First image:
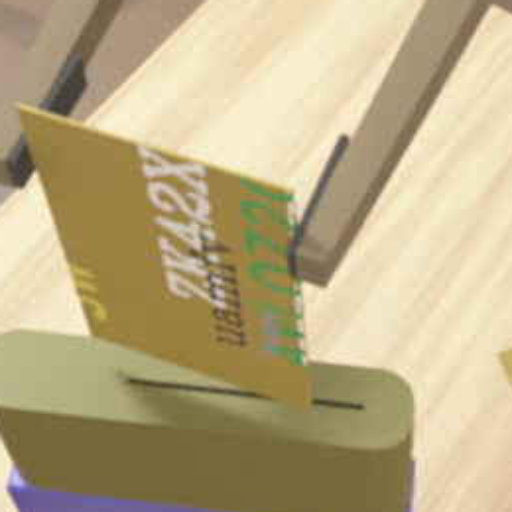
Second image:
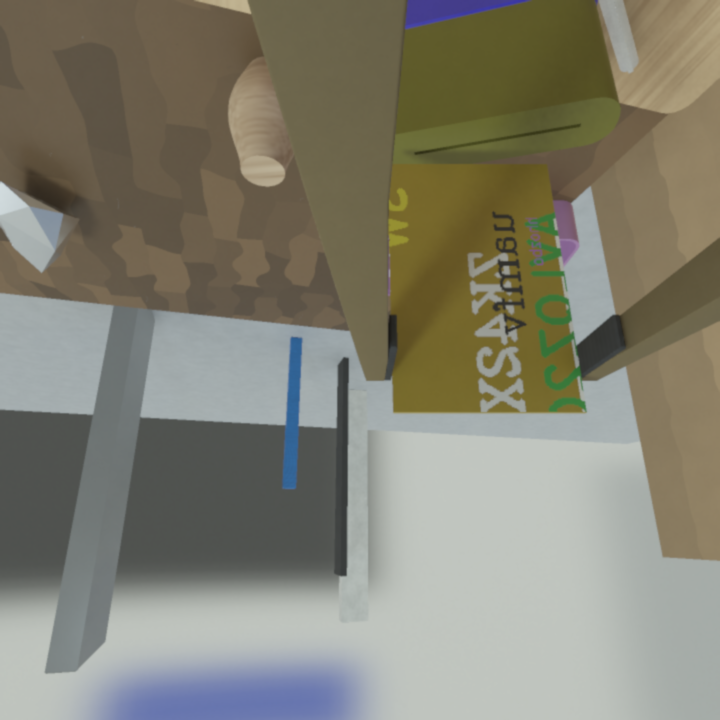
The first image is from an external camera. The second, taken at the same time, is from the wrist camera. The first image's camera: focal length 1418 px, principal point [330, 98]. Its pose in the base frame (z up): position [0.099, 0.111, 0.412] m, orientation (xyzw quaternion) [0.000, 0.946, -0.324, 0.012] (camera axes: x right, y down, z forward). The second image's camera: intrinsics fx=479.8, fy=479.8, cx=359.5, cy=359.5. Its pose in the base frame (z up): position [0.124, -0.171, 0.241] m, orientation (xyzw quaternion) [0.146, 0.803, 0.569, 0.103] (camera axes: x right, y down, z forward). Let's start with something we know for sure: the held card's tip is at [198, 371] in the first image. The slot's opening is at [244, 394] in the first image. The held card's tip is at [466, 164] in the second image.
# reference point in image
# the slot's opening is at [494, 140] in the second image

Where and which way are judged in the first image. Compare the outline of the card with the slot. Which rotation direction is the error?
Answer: Clockwise
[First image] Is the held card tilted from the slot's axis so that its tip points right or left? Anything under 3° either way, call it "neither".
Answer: neither
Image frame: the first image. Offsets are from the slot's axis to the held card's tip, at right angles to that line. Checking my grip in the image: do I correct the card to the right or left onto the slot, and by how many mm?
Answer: Right, 9.2 mm
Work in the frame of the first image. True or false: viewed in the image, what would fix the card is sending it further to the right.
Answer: True
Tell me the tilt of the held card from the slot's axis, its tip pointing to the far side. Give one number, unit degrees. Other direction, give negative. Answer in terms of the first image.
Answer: 0.0
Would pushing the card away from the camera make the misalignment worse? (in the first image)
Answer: Yes
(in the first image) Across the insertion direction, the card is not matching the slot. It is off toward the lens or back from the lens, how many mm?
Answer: Back from the lens, 3.5 mm.
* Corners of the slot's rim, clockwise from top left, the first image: [132, 378], [360, 404], [359, 410], [130, 384]
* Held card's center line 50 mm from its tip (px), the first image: [174, 253]
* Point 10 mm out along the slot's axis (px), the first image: [241, 373]
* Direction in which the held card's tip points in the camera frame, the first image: [0.02, 0.61, 0.79]
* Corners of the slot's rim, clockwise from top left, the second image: [416, 151], [578, 123], [577, 127], [417, 154]
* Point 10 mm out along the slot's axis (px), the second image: [497, 163]
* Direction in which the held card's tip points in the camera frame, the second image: [0.00, -0.94, 0.33]
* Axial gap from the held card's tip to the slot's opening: 8.4 mm
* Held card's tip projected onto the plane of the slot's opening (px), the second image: [465, 144]
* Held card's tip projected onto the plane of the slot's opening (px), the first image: [202, 388]
